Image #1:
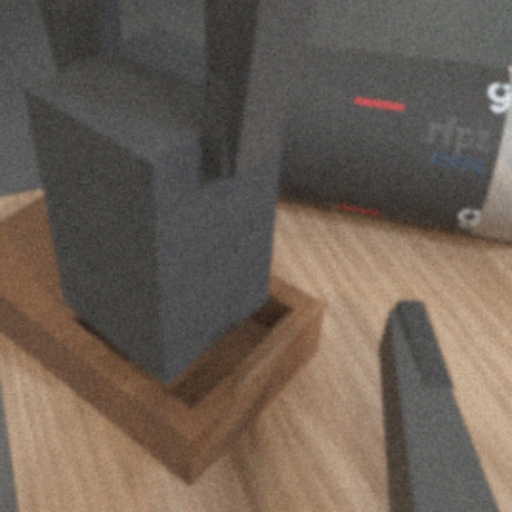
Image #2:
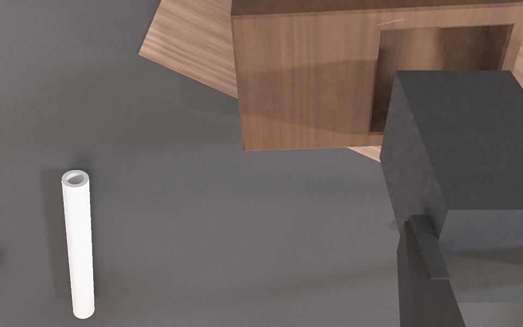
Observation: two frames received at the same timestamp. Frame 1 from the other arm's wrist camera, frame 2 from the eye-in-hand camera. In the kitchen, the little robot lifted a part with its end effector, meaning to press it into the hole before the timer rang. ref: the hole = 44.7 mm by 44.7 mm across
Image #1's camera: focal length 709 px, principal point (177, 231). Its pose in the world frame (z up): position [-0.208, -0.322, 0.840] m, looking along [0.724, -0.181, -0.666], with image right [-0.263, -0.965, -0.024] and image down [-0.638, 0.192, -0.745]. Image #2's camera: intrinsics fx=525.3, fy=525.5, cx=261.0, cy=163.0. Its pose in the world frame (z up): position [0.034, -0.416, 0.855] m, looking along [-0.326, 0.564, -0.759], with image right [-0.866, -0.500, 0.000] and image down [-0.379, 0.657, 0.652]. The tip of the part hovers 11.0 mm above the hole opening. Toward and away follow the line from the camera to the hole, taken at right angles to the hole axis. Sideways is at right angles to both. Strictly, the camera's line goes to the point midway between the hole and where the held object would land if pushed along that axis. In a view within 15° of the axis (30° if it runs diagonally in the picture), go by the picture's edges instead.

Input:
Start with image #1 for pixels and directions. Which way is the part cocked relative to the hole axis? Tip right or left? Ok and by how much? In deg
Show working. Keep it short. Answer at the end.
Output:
Tip at (166, 301)
50 mm back along its center line: (158, 151)
If it were straight, that would be at (158, 151)
The difference has a component of 0.0 px left
At about 4.44 px/mm, that's 0.0 / 4.44 = 0.0 mm
Its back end leans asin(0.0 / 50) = 0° that way
Answer: 0°

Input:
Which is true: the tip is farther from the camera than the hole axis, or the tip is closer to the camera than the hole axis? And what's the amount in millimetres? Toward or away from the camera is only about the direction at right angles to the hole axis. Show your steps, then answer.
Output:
Image #1: tip at (166, 301), hole at (183, 312)
Image #2: tip at (440, 116), hole at (435, 83)
Let g be the gap along the axis, d the offset away from image #1's camera, and s the offset to the right in image #1
s ≈ -4.8 mm
In image #1 it looks 3.1 mm out along the axis: 0.66 g + 0.75 d + 0.01 s = 3.1
In image #2 it looks 11.8 mm out along the axis: 0.59 g - 0.78 d - 0.21 s = 11.8
Solving: g = 11.0 mm, d = -5.5 mm
Answer: Closer, 5.5 mm

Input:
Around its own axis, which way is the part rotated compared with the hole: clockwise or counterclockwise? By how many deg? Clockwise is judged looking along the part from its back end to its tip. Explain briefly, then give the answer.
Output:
Across its tip, its midline runs from (112, 342) to (215, 264)
Matched to the hole, that would run from (114, 344) to (212, 263)
So it's rolled about 3° clockwise
Answer: Clockwise, 3°
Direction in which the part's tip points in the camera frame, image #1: [0.02, 0.75, 0.67]
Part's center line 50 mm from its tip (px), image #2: (483, 215)
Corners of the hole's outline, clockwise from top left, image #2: (381, 31), (510, 25), (482, 129), (370, 133)
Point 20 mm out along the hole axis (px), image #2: (449, 114)
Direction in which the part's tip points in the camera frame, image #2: [0.00, -0.65, 0.76]
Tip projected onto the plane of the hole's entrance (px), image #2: (432, 100)
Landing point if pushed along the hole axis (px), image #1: (167, 328)

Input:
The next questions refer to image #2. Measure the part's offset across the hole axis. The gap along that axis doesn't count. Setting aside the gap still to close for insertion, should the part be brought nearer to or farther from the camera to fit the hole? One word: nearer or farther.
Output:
nearer

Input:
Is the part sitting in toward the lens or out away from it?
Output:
out
